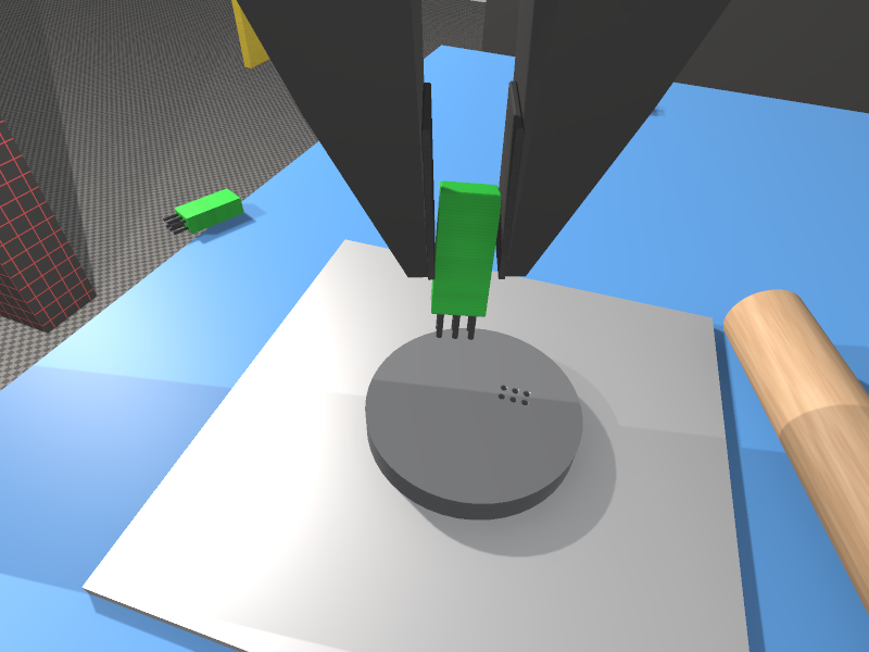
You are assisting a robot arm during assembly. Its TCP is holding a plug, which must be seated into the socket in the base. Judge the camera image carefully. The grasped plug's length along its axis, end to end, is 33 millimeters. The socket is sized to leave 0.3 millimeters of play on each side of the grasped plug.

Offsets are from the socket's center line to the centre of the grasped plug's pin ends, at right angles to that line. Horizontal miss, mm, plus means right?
-17.6 mm

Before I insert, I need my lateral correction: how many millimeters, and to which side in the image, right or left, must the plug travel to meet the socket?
17.6 mm, right

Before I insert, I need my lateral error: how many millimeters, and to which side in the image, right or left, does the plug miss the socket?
17.6 mm, left

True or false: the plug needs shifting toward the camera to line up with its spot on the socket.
False

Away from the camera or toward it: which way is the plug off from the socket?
toward

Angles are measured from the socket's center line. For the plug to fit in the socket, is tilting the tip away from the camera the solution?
Yes

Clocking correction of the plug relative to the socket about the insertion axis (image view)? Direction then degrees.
CW 16.8 deg

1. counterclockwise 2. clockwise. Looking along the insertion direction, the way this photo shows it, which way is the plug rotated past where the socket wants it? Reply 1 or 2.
1

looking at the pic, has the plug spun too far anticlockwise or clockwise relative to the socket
anticlockwise
